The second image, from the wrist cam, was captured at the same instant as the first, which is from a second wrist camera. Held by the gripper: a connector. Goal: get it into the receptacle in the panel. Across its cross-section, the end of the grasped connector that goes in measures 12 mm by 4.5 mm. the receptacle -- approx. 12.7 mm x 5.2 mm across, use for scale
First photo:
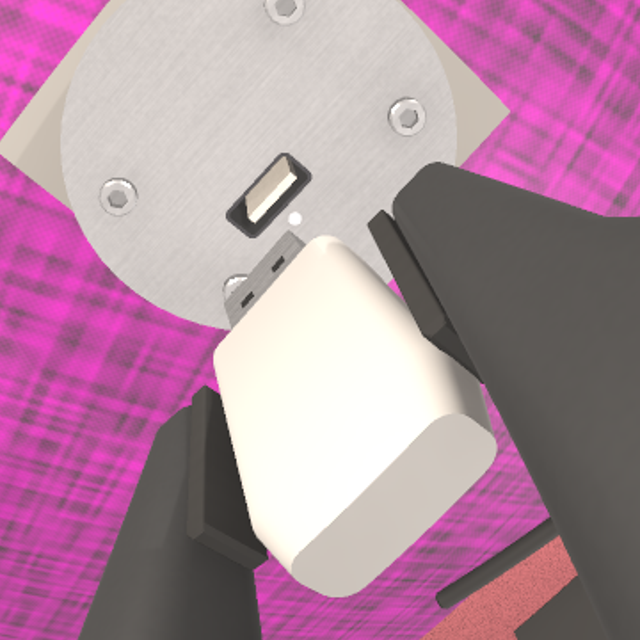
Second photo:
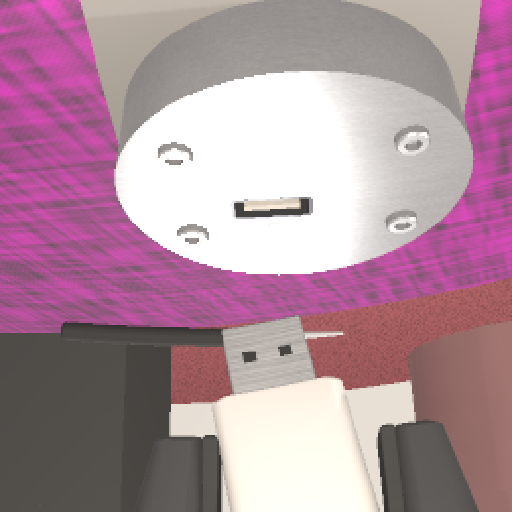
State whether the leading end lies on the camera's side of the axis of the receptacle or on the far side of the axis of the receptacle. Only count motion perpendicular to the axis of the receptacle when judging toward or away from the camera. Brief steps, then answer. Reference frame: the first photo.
The first photo: leading end at [268, 277], receptacle at [268, 196]
The second photo: leading end at [261, 327], receptacle at [272, 207]
Let g be the gap along the axis, d the offset away from the first photo's camera, and s the offset to the right in the first photo
s ≈ -1.9 mm
In the first photo it looks 9.6 mm out along the axis: 0.35 g + 0.94 d + 0.02 s = 9.6
In the second photo it looks 19.4 mm out along the axis: 0.83 g + 0.44 d + 0.33 s = 19.4
Solving: g = 23.3 mm, d = 1.6 mm
Answer: Far side
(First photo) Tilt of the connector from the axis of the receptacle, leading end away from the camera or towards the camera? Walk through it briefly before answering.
Leading end at [268, 277]
30 mm back along its center line: [331, 395]
If it were straight, that would be at [292, 436]
The difference has a component of 30.1 px towards the camera
At about 9.3 px/mm, that's 30.1 / 9.3 = 3.2 mm
Its back end leans asin(3.2 / 30) = 6° that way, so its leading end points away from the camera
Answer: Away
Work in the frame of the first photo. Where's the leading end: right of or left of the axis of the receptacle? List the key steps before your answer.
Leading end at [268, 277], receptacle at [268, 196]
Gap along the axis ≈ 23.3 mm
Pushed straight in, it lands at [257, 208]
Its miss has a component of 12.9 px left
Scale that way ≈ 6.67 px/mm
Offset = 12.9 / 6.67 = 1.9 mm
Answer: Left
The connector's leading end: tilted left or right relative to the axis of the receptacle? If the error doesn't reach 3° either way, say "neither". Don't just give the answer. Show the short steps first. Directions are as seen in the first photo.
Leading end at [268, 277]
30 mm back along its center line: [331, 395]
If it were straight, that would be at [292, 436]
The difference has a component of 45.0 px right
At about 12.11 px/mm, that's 45.0 / 12.11 = 3.7 mm
Its back end leans asin(3.7 / 30) = 7° that way, so its leading end points left
Answer: Left
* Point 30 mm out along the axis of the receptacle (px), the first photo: [287, 289]
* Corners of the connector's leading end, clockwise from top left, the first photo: [287, 228], [314, 250], [250, 324], [222, 303]
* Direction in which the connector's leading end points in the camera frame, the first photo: [-0.10, -0.19, 0.98]
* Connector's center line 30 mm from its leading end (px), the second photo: [303, 504]
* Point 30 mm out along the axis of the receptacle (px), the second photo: [278, 365]
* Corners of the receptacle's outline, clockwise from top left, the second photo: [233, 201], [309, 197], [309, 213], [236, 217]
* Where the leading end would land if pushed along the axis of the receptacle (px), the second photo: [257, 208]
